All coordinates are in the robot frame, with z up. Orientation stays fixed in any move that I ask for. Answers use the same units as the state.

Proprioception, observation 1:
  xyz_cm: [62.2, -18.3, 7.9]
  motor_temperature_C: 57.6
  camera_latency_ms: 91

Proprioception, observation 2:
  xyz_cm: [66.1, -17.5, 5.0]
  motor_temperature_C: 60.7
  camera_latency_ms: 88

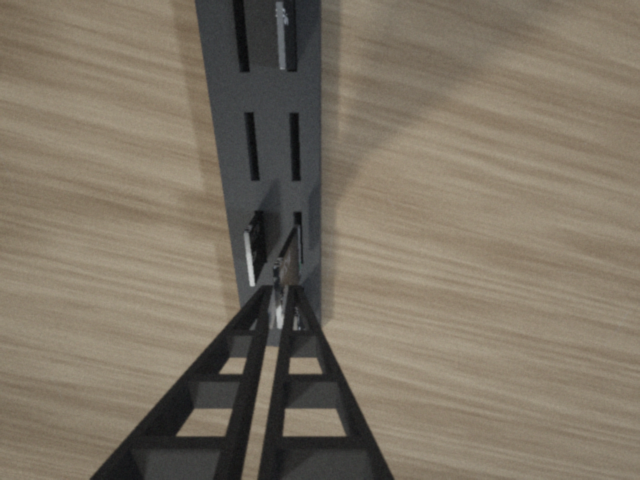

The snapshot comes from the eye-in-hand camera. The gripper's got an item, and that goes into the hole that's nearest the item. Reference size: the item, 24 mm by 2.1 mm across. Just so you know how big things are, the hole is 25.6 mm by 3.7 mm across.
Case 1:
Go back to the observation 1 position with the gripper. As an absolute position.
[62.2, -18.3, 7.9]

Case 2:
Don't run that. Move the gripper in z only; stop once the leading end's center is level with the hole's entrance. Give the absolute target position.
[66.1, -17.5, 4.0]
